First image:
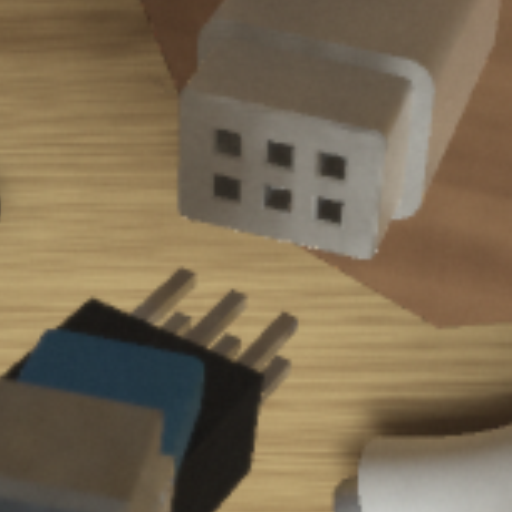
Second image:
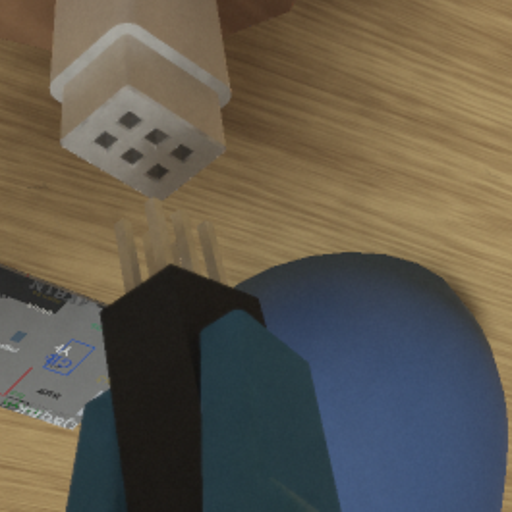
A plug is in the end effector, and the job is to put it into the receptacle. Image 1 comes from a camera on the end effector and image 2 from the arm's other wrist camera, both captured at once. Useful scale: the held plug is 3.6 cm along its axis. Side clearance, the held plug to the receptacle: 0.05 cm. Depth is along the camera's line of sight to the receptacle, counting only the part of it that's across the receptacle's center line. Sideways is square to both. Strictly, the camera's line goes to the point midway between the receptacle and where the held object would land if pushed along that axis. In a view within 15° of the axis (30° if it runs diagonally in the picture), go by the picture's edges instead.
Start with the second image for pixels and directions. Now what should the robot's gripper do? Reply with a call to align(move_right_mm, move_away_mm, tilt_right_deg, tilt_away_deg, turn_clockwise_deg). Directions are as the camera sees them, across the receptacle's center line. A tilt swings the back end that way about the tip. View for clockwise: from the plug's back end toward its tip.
align(-2.1, 4.4, -8, -9, -4)
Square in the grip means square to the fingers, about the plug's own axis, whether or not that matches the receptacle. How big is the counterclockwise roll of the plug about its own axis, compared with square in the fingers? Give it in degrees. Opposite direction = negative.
0
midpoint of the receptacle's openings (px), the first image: [277, 178]
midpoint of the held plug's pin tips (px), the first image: [235, 320]
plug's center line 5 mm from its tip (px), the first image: [206, 350]
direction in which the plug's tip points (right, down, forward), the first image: [0.36, -0.52, 0.77]
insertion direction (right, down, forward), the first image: [0.18, -0.58, 0.79]
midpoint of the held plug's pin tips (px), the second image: [164, 223]
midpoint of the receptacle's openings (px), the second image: [144, 148]
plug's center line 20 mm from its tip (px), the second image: [199, 391]
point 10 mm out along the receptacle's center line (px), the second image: [146, 206]
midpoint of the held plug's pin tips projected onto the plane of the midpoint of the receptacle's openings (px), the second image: [157, 125]
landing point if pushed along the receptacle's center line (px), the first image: [291, 221]
